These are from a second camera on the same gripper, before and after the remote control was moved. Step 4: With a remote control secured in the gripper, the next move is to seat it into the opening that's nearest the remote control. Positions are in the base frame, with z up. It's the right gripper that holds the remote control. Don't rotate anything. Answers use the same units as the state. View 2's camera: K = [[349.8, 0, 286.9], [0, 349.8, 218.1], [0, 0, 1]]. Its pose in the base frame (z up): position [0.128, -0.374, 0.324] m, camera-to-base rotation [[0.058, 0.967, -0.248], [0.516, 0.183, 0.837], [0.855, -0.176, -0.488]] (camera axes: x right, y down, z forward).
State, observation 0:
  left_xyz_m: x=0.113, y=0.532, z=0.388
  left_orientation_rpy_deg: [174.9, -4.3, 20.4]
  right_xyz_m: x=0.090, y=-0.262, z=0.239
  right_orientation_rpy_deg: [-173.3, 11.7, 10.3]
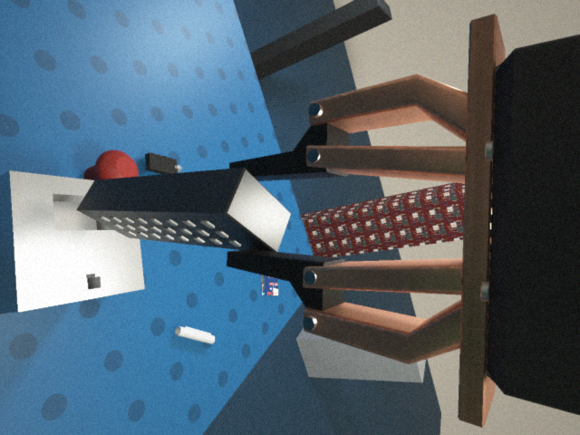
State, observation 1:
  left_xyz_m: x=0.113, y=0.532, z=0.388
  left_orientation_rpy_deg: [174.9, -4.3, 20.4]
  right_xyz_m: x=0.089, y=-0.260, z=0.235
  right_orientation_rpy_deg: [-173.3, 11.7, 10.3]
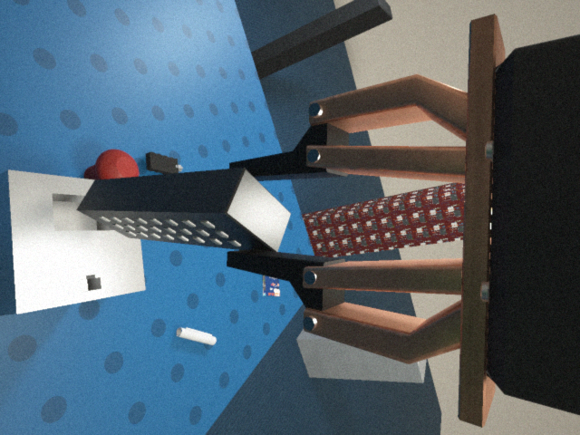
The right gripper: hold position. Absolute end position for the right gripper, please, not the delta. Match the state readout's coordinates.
x=0.089, y=-0.260, z=0.235

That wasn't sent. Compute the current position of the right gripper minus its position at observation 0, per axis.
x=-0.001, y=0.002, z=-0.004

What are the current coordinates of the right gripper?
x=0.089, y=-0.260, z=0.235
